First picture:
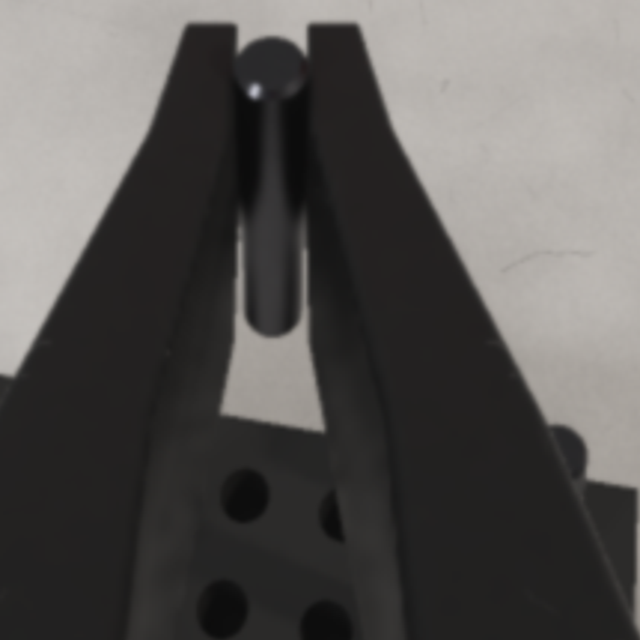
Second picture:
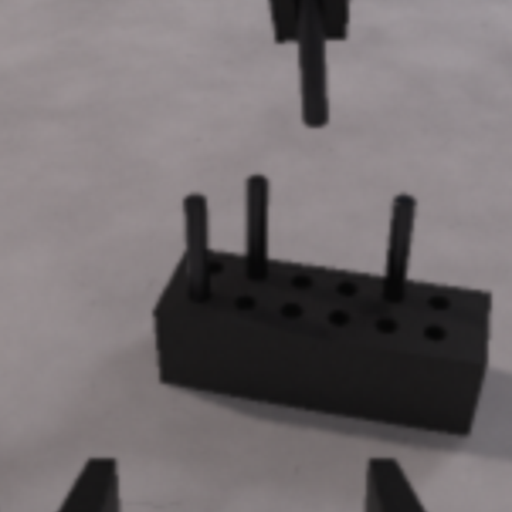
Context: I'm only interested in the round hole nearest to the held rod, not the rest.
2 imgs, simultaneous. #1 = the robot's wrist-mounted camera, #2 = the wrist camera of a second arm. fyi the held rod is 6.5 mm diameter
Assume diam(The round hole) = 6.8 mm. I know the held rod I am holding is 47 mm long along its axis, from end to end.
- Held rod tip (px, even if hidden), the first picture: (273, 310)
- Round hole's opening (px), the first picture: (343, 514)
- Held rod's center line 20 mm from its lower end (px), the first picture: (272, 218)
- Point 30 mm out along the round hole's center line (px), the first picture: (330, 422)
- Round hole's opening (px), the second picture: (291, 310)
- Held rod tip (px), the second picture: (315, 123)
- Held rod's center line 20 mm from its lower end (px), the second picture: (311, 48)
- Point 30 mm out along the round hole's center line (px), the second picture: (294, 223)
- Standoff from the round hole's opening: 59.9 mm
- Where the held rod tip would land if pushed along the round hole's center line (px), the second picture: (307, 310)
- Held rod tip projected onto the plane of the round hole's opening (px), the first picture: (311, 515)

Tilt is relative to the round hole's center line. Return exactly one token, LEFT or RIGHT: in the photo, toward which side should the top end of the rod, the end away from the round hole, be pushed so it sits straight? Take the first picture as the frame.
LEFT
